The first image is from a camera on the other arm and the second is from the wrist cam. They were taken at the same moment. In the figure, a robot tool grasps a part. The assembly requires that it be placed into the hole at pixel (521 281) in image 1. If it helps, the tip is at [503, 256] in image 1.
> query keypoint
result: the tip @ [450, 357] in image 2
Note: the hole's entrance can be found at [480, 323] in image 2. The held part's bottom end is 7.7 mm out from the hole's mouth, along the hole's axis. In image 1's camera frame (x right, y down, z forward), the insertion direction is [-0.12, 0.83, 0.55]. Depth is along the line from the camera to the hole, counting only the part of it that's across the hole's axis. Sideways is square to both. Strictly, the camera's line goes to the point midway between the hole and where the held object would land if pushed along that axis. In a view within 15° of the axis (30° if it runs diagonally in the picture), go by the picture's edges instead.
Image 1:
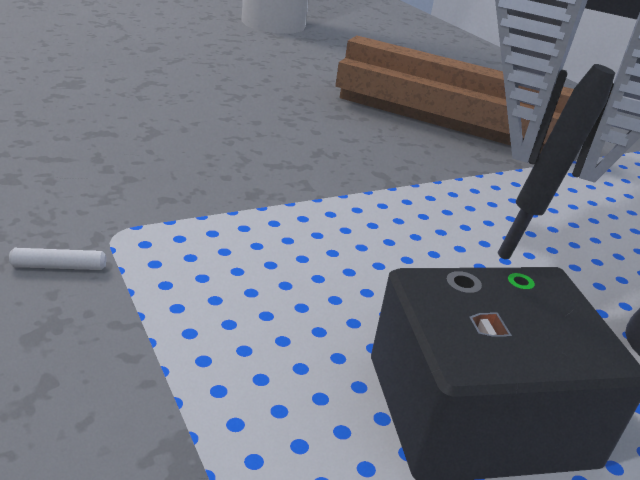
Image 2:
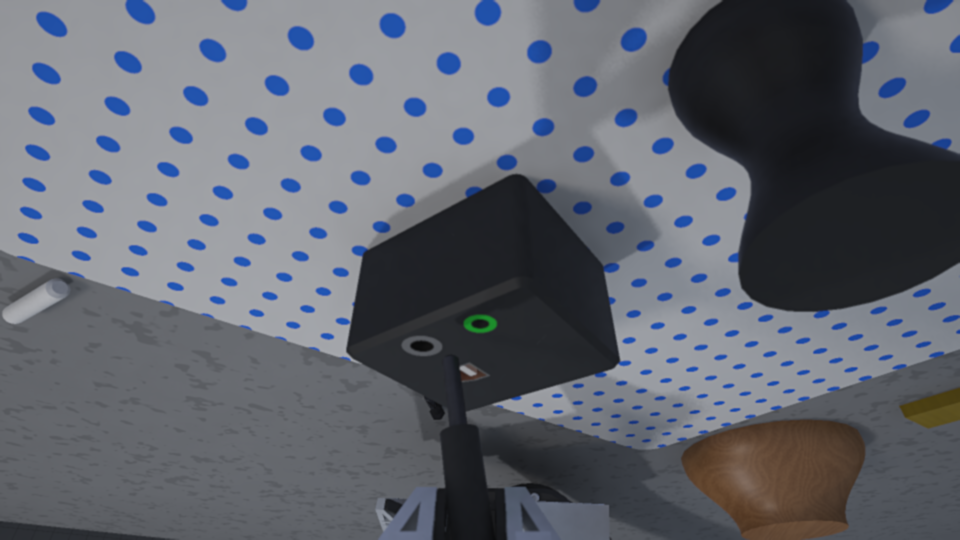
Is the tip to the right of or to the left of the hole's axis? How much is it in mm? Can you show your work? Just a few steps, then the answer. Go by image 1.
Tip at [503, 256], hole at [521, 281]
Gap along the axis ≈ 7.7 mm
Pushed straight in, it lands at [496, 277]
Its miss has a component of 24.9 px left
Scale that way ≈ 3.47 px/mm
Offset = 24.9 / 3.47 = 7.2 mm
=> left, 7.2 mm
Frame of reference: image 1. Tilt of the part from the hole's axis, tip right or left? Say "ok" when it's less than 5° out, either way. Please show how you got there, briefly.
Tip at [503, 256]
50 mm back along its center line: [586, 102]
If it were straight, that would be at [557, 93]
The difference has a component of 30.3 px right
At about 4.16 px/mm, that's 30.3 / 4.16 = 7.3 mm
Its back end leans asin(7.3 / 50) = 8° that way, so its tip points left
=> left
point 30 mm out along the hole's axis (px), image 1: [552, 193]
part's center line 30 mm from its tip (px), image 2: [466, 489]
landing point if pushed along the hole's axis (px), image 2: [451, 329]
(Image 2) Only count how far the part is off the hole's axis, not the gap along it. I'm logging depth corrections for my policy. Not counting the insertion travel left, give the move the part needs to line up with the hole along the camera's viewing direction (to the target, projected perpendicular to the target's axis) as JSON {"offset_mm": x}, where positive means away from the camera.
{"offset_mm": -2.8}
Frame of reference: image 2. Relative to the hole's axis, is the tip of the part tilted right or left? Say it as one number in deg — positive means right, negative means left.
-8
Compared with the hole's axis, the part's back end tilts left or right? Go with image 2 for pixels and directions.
right
